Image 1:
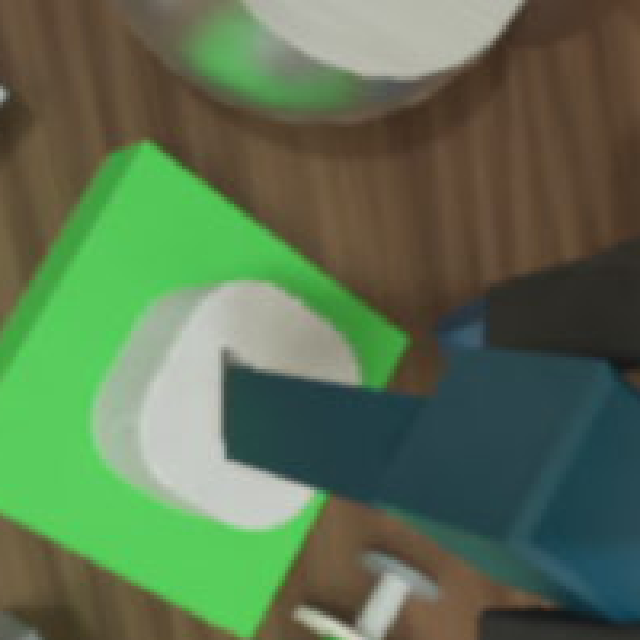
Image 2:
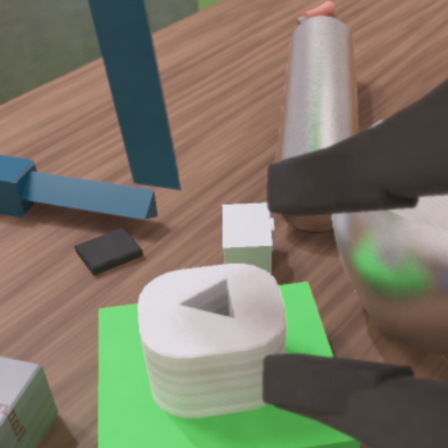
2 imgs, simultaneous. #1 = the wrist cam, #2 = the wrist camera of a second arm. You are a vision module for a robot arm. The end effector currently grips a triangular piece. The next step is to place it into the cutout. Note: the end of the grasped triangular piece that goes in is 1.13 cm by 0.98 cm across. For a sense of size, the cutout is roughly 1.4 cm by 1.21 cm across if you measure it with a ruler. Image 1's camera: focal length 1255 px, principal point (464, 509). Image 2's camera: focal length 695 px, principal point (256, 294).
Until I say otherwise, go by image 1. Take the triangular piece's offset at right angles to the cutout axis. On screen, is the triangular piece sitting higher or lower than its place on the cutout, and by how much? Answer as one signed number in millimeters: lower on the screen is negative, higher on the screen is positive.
-2.3 mm
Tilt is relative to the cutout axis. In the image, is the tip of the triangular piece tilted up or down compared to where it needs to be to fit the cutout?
up
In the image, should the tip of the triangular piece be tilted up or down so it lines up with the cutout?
down
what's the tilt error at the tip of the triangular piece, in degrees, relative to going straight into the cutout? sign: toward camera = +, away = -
-1.7°
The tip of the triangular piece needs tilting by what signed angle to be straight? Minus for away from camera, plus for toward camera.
+1.7°
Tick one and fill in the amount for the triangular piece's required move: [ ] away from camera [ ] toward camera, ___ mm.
Away from camera, 12.3 mm
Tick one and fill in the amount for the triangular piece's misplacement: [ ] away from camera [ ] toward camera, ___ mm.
Toward camera, 12.3 mm
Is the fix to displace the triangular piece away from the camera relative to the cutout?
Yes
